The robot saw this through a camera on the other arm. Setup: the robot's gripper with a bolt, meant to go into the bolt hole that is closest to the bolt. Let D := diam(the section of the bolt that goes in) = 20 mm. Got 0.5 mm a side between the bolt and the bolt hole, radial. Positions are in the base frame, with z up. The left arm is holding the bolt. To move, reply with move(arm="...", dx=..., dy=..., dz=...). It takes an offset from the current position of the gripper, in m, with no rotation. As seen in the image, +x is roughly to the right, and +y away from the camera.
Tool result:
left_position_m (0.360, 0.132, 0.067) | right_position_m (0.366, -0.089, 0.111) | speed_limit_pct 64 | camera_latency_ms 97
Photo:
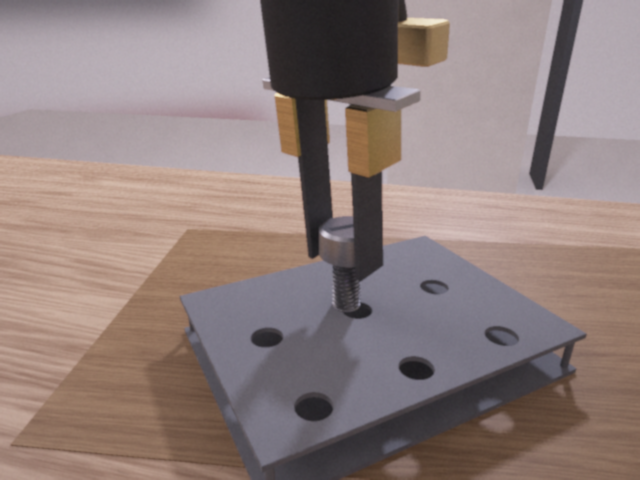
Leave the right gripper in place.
move(arm="right", dx=0.000, dy=0.000, dz=0.000)

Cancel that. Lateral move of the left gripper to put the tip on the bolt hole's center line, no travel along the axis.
move(arm="left", dx=0.008, dy=-0.006, dz=0.000)
